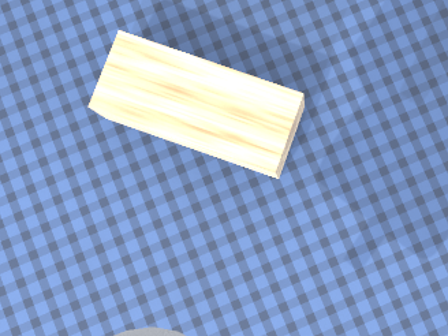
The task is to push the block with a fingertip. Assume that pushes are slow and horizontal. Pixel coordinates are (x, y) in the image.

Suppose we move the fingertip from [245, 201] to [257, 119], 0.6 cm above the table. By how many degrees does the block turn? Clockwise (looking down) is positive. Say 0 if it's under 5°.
-33
